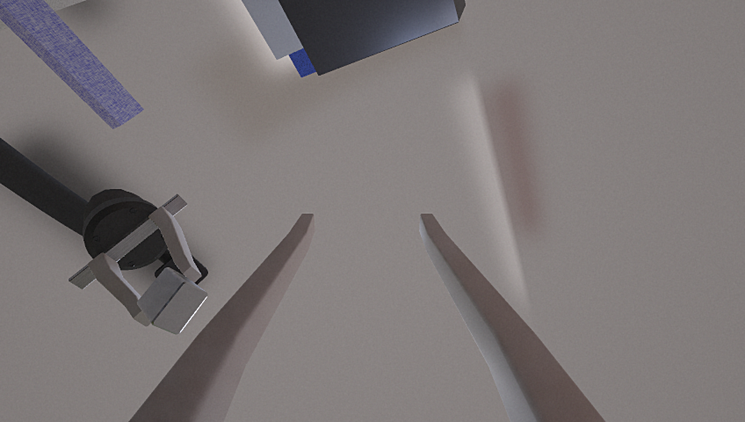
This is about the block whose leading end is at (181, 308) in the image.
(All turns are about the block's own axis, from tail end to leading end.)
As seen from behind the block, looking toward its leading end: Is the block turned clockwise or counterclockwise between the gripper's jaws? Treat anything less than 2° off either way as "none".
clockwise
